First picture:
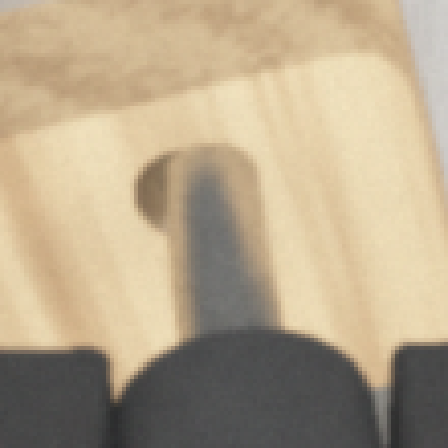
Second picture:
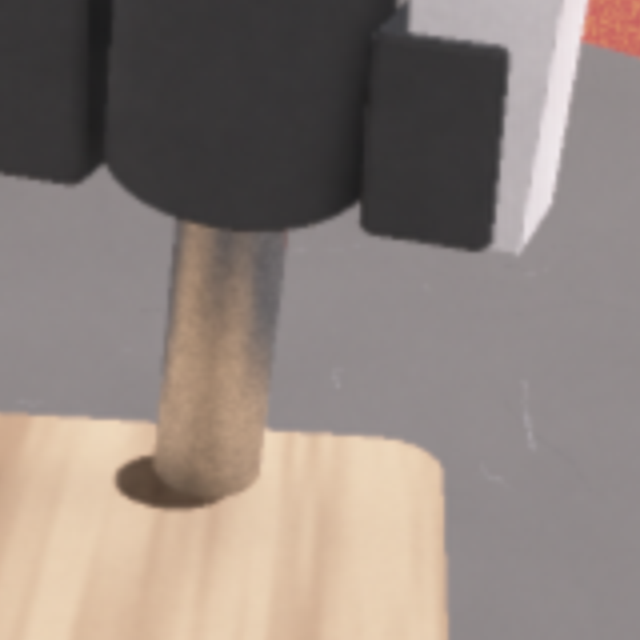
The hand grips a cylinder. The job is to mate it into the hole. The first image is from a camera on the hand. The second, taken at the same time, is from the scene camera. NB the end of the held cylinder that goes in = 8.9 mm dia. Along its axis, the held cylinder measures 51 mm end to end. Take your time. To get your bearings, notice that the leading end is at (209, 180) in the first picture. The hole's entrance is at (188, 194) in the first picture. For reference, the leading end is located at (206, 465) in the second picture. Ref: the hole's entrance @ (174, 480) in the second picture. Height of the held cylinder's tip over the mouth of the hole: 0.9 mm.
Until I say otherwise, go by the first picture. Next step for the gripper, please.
Tilt the cylinder's tail end 6 degrees to the left and 7 degrees nearer to the camera, pivoting on its leading end. Move the cylinder 2 mm to the left and 2 mm further from the camera. Then guide it straight in.
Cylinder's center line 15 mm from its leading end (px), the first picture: (225, 295)
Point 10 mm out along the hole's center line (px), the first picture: (185, 258)
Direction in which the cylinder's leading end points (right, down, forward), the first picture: [-0.12, -0.68, 0.73]
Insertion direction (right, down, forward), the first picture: [-0.02, -0.58, 0.81]
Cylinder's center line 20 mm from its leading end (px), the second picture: (228, 259)
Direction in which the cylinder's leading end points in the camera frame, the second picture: [-0.09, 0.84, 0.53]
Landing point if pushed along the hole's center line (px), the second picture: (206, 474)
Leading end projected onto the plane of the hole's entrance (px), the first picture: (210, 174)
